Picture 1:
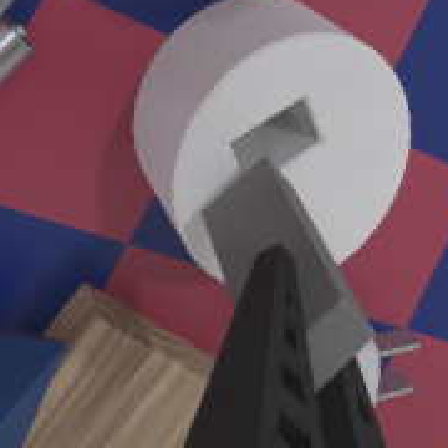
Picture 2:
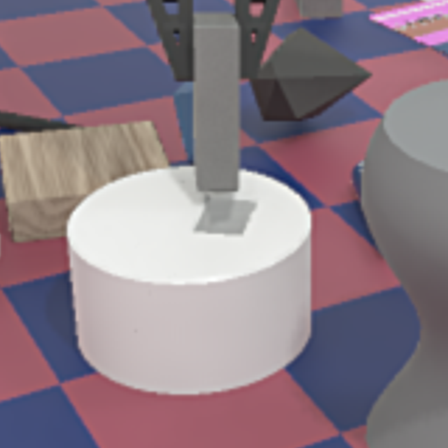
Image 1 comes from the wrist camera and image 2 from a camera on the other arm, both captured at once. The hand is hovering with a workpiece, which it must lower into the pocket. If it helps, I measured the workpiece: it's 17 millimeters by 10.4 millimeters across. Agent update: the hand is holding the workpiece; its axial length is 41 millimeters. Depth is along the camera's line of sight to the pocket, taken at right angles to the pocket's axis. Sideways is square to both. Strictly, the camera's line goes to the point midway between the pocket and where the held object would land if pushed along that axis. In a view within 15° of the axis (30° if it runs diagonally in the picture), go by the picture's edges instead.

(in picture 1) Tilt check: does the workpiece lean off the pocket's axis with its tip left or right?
Right

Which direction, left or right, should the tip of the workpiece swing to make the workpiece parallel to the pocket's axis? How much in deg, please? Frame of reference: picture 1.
Left, 8.1°
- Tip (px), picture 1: (247, 197)
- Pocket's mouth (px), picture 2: (225, 214)
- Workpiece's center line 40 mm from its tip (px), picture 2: (214, 23)
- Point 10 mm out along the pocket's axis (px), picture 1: (299, 166)
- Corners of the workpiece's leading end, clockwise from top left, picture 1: (200, 210), (264, 154), (292, 185), (229, 241)
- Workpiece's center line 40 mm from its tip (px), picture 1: (316, 351)
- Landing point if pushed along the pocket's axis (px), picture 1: (241, 189)
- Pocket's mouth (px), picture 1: (277, 144)
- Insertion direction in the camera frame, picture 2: [-0.05, 0.88, 0.48]
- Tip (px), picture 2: (216, 180)

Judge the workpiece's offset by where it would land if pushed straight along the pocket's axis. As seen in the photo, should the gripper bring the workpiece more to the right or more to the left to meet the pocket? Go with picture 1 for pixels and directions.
It should bring it more to the right.

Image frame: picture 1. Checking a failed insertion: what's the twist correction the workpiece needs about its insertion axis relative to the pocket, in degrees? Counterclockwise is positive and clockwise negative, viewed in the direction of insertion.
-15.8°

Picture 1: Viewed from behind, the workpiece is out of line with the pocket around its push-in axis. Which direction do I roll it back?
Clockwise

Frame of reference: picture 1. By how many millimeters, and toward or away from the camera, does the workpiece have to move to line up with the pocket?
2 mm toward the camera.
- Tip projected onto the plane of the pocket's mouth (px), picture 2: (217, 192)
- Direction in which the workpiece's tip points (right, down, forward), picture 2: [-0.05, 0.94, 0.35]
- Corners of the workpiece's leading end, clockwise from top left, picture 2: (194, 170), (235, 169), (239, 191), (197, 192)
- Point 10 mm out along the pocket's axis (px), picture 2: (223, 177)
